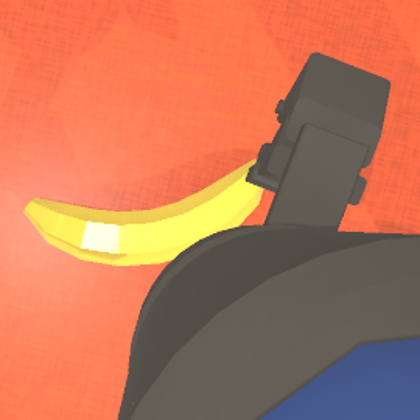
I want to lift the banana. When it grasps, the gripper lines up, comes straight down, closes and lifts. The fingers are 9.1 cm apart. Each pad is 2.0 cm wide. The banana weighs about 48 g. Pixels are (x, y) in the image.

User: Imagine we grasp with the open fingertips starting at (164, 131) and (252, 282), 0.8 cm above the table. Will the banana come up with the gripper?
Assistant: Yes.
